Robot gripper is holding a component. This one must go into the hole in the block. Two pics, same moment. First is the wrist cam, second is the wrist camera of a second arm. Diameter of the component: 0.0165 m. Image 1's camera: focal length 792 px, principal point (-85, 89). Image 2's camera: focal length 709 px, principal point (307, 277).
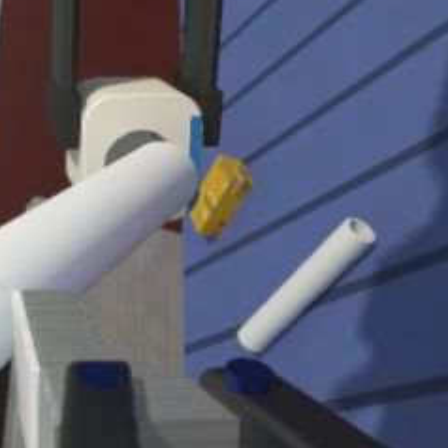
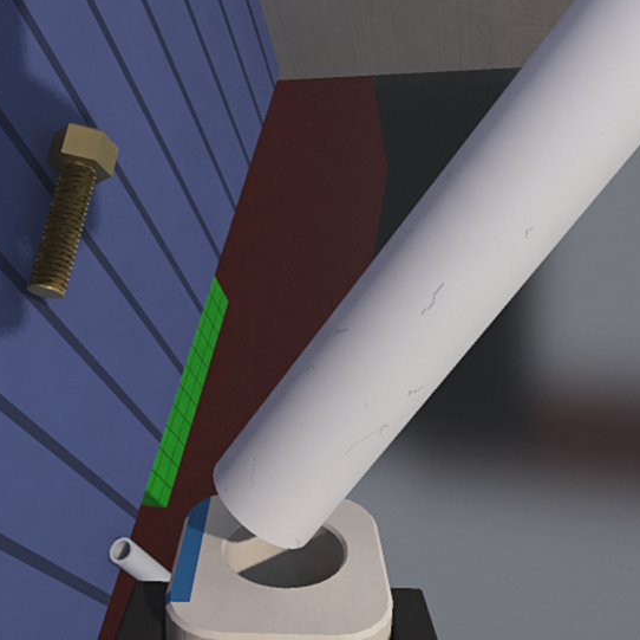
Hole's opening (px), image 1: (140, 165)
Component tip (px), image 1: (161, 176)
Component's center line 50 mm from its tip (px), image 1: (78, 236)
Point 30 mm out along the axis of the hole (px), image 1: (178, 206)
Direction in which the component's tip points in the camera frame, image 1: [0.56, -0.13, 0.82]
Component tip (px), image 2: (262, 500)
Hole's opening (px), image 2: (284, 546)
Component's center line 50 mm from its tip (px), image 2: (493, 213)
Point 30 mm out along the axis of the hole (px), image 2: (294, 343)
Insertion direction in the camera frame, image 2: [-0.05, 0.97, 0.23]
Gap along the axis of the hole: 7 mm
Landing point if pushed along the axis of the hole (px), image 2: (261, 542)
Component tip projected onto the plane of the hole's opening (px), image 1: (154, 168)
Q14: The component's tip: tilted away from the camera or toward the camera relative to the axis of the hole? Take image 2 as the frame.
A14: Away
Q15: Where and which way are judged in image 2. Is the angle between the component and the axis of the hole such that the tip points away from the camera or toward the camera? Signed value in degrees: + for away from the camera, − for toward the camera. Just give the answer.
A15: 2.8
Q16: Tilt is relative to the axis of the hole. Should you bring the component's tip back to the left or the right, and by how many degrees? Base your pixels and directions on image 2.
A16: The right, 33.1°
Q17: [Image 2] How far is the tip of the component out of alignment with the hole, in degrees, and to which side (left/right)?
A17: 33.1 degrees, left
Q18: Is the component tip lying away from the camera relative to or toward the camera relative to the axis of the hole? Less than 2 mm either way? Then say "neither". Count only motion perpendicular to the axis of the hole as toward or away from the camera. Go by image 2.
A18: neither
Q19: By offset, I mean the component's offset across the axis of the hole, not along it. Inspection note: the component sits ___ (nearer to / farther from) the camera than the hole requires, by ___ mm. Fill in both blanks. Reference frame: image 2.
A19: Farther from, 1 mm
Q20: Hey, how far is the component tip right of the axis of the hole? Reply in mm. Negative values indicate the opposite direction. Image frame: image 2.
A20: -3
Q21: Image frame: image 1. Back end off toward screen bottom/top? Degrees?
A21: Toward screen top, 1.7°
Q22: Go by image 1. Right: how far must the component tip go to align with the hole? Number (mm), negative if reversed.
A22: -3
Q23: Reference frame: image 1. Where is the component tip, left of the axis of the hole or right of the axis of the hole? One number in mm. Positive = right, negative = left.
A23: 3
